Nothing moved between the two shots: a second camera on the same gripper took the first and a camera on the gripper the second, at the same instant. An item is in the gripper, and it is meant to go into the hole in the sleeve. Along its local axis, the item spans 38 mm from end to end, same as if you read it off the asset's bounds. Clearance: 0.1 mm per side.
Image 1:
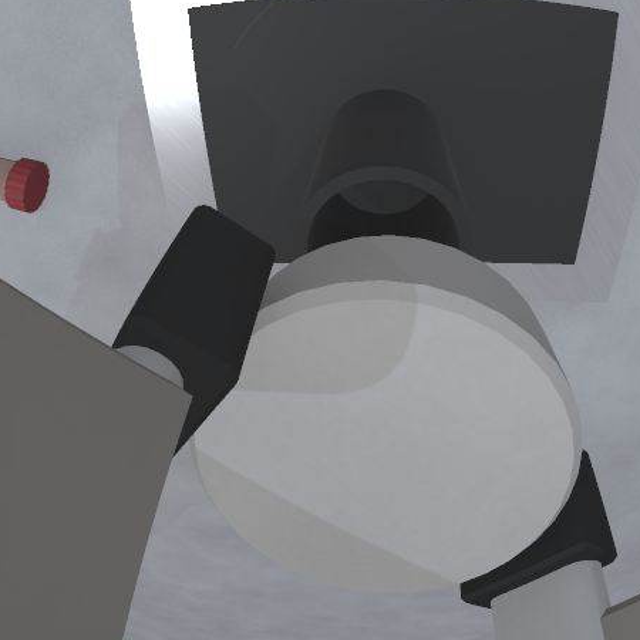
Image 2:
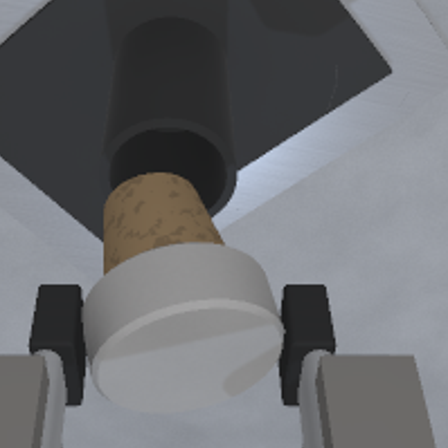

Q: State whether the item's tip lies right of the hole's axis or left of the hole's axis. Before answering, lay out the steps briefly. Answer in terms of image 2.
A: Tip at (150, 207), hole at (168, 176)
Gap along the axis ≈ 11.2 mm
Pushed straight in, it lands at (152, 174)
Its miss has a component of 15.6 px left
Scale that way ≈ 4.78 px/mm
Offset = 15.6 / 4.78 = 3.3 mm
Answer: left

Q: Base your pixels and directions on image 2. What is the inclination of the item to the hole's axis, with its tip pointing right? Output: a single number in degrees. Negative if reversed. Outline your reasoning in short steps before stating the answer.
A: Tip at (150, 207)
30 mm back along its center line: (181, 328)
If it were straight, that would be at (146, 313)
The difference has a component of 36.1 px right
At about 5.74 px/mm, that's 36.1 / 5.74 = 6.3 mm
Its back end leans asin(6.3 / 30) = 12° that way, so its tip points left
Answer: -12

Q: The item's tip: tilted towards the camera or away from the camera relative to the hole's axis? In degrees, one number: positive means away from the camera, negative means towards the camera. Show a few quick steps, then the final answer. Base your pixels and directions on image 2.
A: If it were straight, the item would be seen about 38° from end-on
It's seen about 47° from end-on
Its back end leans 47 - 38 = 9° away from the camera, so its tip points towards the camera
Answer: -9

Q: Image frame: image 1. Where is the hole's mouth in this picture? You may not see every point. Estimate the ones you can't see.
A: (383, 250)

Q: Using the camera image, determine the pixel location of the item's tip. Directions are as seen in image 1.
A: (397, 304)

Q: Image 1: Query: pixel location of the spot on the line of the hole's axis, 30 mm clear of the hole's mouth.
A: (382, 385)

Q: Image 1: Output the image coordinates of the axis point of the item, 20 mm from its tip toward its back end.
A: (391, 372)

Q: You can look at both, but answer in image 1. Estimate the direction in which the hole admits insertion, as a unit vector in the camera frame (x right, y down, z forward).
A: [0.00, -0.64, 0.77]

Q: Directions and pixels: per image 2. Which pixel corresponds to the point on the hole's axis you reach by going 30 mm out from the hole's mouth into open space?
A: (165, 272)

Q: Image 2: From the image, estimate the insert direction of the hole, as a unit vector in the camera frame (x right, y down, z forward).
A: [0.00, -0.71, 0.70]

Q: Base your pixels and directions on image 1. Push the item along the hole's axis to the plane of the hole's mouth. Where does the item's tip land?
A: (396, 263)

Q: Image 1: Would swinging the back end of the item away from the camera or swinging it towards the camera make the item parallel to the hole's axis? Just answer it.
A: away
